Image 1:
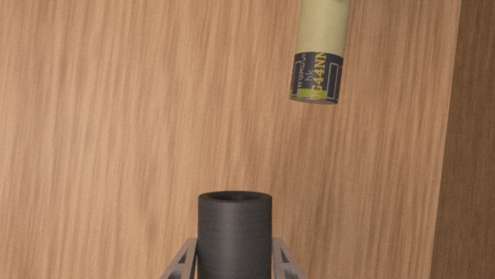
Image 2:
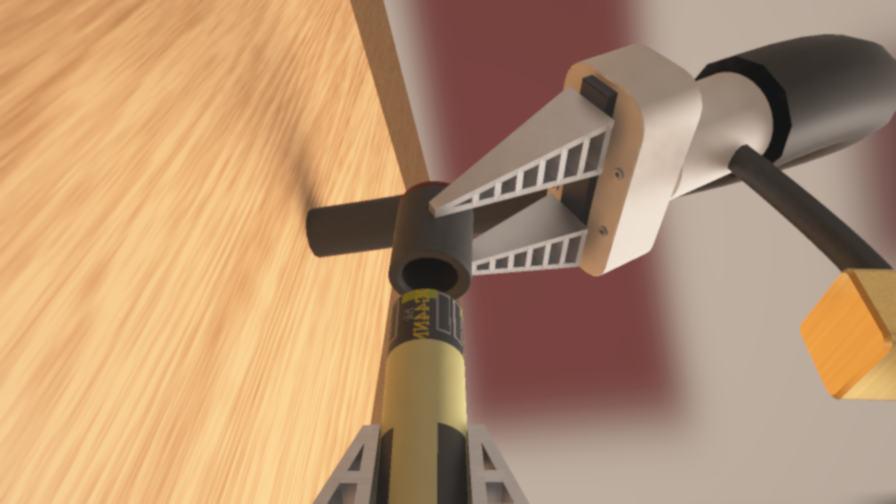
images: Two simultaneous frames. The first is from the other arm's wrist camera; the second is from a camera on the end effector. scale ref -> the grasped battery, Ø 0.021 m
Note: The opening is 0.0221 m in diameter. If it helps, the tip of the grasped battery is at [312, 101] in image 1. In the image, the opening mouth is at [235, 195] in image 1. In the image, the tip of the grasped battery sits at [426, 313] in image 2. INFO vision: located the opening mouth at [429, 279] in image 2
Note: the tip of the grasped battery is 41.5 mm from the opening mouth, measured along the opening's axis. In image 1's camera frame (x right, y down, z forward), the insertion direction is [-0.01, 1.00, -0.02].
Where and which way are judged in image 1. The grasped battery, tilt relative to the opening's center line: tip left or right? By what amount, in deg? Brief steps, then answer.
Tip at [312, 101]
30 mm back along its center line: [321, 32]
If it were straight, that would be at [313, 32]
The difference has a component of 8.0 px right
At about 2.34 px/mm, that's 8.0 / 2.34 = 3.4 mm
Its tail end leans asin(3.4 / 30) = 7° that way, so its tip points left
Answer: 7° left
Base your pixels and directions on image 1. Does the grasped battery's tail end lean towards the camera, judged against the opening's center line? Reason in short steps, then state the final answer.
Tip at [312, 101]
30 mm back along its center line: [321, 32]
If it were straight, that would be at [313, 32]
The difference has a component of 1.3 px towards the camera
At about 0.88 px/mm, that's 1.3 / 0.88 = 1.5 mm
Its tail end leans asin(1.5 / 30) = 3° that way, so its tip points away from the camera
Answer: Yes
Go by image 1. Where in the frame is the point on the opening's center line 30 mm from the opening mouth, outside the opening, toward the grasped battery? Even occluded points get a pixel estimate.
[236, 127]
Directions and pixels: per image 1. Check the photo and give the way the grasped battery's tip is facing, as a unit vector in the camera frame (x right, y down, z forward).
[-0.12, 0.99, 0.04]
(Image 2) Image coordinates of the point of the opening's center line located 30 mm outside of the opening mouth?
[423, 344]
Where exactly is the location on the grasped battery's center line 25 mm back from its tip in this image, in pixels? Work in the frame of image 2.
[425, 383]
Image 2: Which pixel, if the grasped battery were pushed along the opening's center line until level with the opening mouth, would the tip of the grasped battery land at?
[435, 217]
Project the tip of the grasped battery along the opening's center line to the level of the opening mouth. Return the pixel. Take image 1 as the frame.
[312, 197]
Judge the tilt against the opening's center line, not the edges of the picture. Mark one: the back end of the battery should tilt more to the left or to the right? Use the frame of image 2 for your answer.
left
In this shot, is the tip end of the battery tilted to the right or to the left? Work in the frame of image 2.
It's tilted to the left.
